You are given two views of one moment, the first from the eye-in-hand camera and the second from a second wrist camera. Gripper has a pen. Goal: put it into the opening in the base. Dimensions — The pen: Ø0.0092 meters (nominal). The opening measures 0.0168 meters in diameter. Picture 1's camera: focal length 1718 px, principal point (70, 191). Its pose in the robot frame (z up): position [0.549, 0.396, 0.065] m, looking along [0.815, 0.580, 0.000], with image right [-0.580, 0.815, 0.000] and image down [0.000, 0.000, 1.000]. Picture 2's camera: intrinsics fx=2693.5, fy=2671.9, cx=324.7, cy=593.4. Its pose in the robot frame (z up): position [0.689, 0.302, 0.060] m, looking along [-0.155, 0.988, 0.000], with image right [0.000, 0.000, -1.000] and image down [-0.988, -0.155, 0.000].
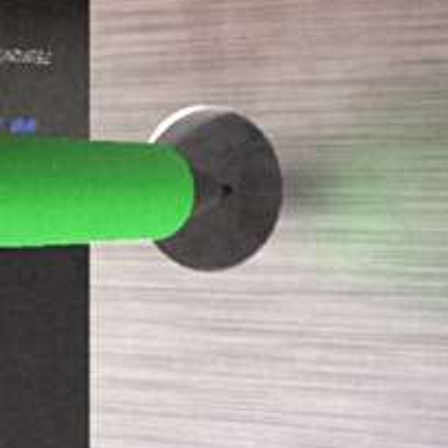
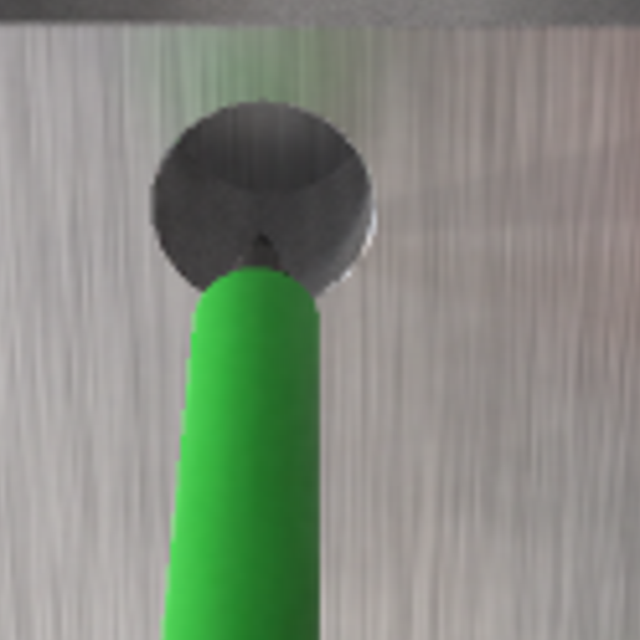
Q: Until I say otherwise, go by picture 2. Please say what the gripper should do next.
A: It's lined up and straight, so push it straight in.

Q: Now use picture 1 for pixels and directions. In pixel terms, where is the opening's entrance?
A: (208, 188)

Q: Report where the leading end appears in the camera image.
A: (229, 191)

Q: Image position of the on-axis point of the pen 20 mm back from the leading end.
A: (129, 191)

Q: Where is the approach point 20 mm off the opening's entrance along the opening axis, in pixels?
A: (107, 188)

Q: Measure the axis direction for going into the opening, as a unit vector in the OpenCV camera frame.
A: [0.54, 0.00, 0.84]

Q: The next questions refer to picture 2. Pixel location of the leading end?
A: (261, 239)

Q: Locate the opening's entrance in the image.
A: (264, 207)

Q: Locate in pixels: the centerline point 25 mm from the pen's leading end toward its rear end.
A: (254, 381)

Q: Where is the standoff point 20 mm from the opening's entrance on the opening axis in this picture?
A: (258, 316)

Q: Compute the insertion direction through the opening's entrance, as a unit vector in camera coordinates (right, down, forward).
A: [0.00, -0.51, 0.86]

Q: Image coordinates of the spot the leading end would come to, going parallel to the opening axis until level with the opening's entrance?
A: (261, 238)

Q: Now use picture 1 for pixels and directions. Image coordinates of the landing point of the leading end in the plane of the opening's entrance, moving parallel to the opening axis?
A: (229, 191)
